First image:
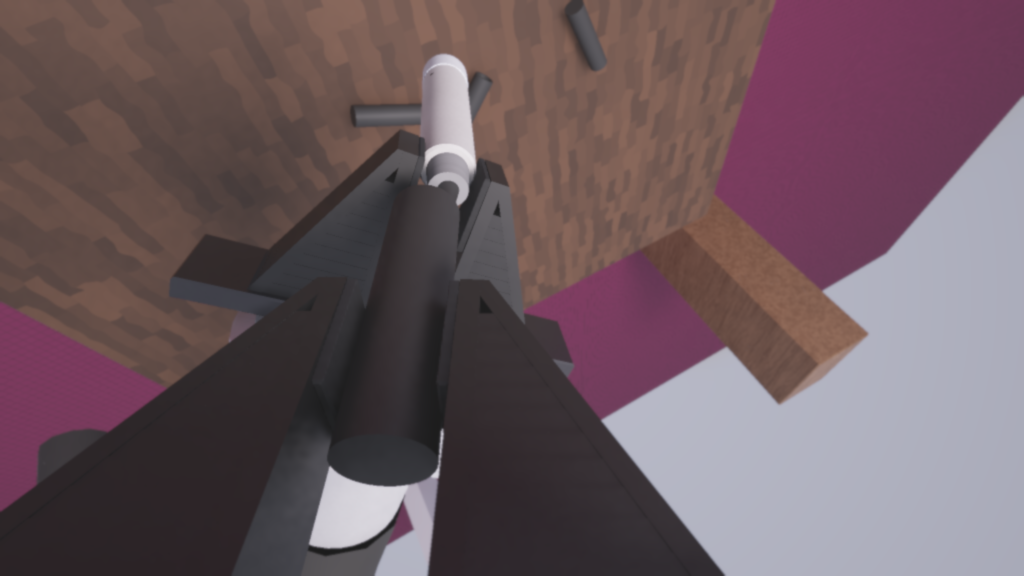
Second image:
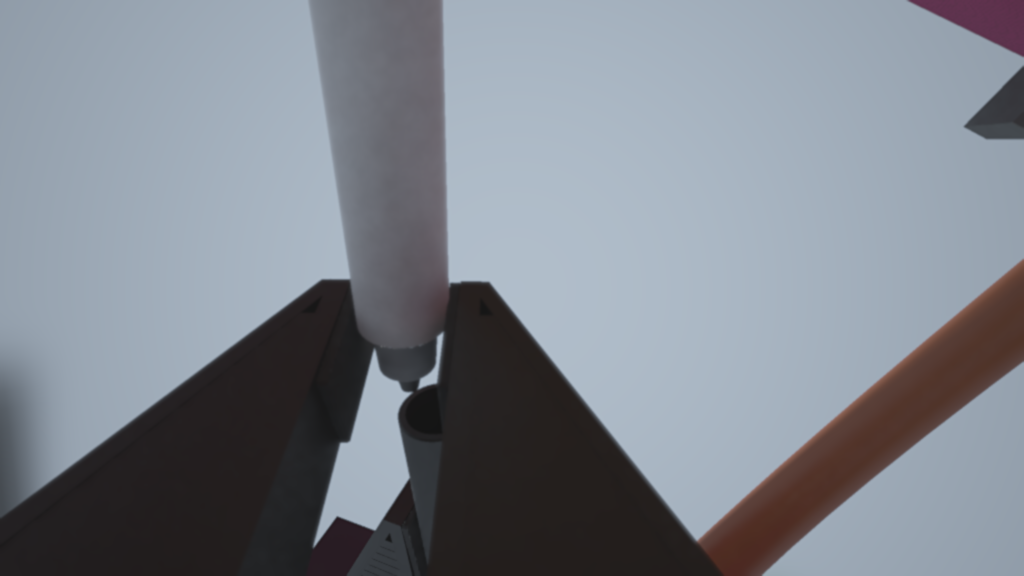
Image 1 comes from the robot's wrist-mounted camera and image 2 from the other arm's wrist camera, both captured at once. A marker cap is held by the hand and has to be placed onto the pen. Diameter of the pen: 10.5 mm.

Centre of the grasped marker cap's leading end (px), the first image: (426, 212)
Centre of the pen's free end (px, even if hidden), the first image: (448, 203)
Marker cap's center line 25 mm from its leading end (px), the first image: (412, 293)
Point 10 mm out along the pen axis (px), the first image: (449, 230)
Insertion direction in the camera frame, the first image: [-0.11, -0.69, 0.72]
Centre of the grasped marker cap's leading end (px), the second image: (438, 409)
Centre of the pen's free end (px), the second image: (410, 386)
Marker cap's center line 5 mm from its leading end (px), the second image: (441, 428)
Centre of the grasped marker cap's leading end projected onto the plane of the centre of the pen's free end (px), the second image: (437, 390)
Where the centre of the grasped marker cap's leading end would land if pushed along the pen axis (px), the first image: (426, 200)

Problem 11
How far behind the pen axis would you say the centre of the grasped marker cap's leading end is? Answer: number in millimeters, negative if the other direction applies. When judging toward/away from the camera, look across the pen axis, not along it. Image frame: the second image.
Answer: -2

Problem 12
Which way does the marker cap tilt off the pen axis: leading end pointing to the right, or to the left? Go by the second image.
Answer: Left

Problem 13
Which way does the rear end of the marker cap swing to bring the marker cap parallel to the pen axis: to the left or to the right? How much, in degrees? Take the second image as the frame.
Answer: Left, 4°
